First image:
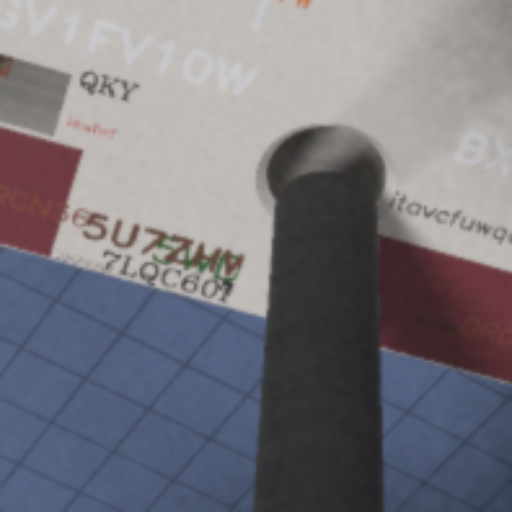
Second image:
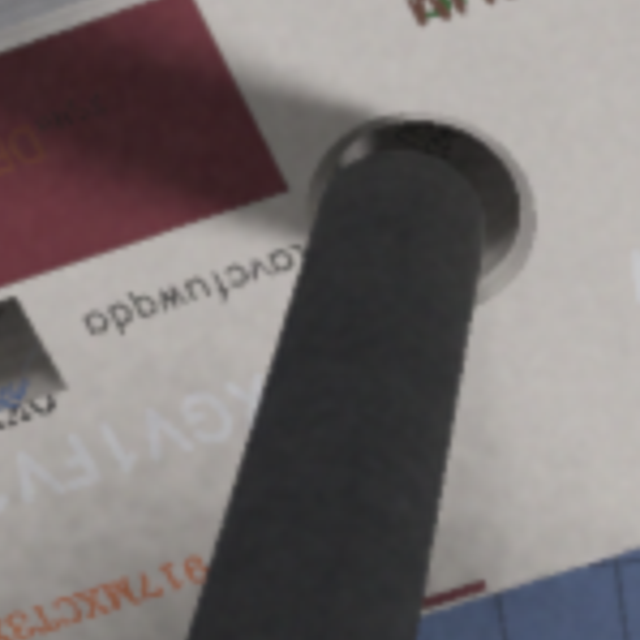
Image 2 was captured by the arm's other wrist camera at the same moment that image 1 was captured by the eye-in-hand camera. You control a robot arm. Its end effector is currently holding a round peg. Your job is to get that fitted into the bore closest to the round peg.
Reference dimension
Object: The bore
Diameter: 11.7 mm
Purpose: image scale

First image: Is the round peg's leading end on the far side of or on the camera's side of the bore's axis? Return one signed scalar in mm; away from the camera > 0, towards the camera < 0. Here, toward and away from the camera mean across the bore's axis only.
+1.3

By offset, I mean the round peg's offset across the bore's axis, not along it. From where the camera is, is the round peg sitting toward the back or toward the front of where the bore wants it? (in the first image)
back

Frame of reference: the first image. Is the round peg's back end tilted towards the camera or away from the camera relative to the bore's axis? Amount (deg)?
0 deg

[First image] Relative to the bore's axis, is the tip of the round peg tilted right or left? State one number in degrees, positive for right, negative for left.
0
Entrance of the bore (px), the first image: (326, 182)
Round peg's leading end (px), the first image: (325, 212)
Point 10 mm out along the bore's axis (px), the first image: (324, 244)
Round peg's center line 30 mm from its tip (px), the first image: (320, 435)
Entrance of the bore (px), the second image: (421, 216)
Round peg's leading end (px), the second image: (401, 226)
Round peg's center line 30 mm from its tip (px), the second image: (335, 504)
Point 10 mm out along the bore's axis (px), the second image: (404, 294)
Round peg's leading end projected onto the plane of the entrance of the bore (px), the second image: (407, 201)
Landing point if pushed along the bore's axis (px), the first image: (326, 192)
